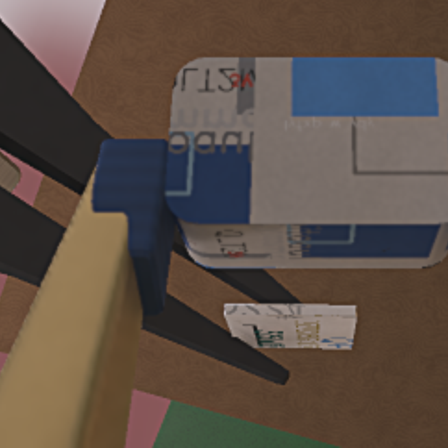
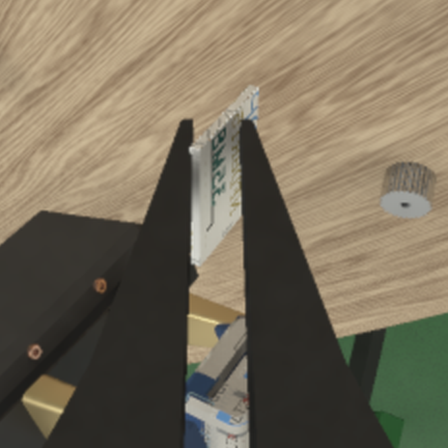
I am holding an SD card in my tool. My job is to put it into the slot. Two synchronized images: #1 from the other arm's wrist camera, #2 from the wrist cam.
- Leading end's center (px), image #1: (290, 310)
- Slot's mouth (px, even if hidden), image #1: (311, 209)
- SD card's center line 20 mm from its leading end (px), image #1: (293, 331)
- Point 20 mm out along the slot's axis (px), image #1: (312, 250)
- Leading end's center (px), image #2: (223, 231)
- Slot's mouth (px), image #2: (232, 364)
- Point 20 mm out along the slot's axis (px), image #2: (234, 320)
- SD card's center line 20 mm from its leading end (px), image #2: (225, 162)
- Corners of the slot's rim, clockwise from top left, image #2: (250, 332), (258, 336), (213, 398), (204, 394)
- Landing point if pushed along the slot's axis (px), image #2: (220, 373)
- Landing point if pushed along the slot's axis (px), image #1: (280, 219)
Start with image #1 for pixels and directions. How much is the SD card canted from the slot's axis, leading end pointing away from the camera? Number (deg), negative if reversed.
0
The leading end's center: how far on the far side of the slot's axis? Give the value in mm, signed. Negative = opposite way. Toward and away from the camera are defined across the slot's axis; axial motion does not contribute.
-1
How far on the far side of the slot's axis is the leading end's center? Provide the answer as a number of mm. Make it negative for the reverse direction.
-1
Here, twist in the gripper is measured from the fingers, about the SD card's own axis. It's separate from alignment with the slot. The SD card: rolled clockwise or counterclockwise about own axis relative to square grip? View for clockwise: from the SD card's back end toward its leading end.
Clockwise
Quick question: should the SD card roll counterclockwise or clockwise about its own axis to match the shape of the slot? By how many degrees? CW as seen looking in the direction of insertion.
1° clockwise
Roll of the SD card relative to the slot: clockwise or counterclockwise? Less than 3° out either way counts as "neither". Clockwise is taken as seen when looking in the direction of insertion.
neither
